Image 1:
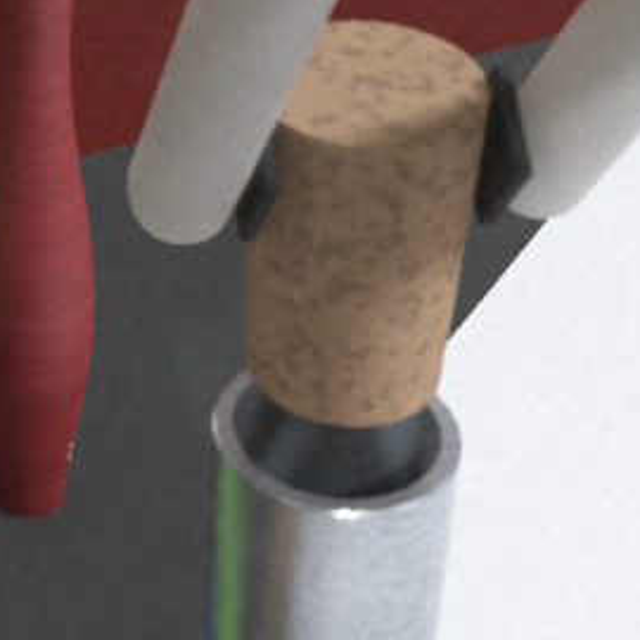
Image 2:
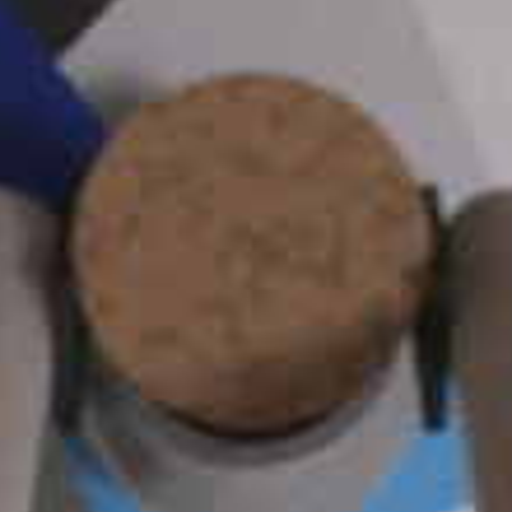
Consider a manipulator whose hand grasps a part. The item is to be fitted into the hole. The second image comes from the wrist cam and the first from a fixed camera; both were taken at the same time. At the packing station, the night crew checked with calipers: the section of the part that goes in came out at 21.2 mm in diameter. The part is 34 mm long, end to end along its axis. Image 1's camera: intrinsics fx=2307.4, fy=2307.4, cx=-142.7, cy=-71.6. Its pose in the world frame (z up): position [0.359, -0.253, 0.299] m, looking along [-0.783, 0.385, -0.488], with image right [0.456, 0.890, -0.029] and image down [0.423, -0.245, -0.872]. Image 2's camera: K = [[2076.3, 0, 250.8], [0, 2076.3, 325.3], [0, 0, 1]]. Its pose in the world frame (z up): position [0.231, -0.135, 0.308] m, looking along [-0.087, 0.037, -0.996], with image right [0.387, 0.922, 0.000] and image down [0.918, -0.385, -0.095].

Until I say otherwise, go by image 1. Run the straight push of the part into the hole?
Yes. It's lined up and straight, so slide it straight in.
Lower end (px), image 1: (342, 362)
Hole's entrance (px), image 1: (336, 427)
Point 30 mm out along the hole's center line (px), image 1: (358, 192)
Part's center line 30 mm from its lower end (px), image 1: (365, 118)
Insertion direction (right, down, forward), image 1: [0.03, 0.87, 0.49]
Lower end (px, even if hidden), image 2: (251, 304)
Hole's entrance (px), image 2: (250, 316)
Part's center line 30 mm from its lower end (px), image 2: (251, 255)
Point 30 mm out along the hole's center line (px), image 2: (250, 273)
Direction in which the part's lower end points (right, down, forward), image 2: [0.00, 0.09, 1.00]
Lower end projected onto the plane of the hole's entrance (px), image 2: (251, 315)
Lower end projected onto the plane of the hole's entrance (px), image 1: (336, 426)
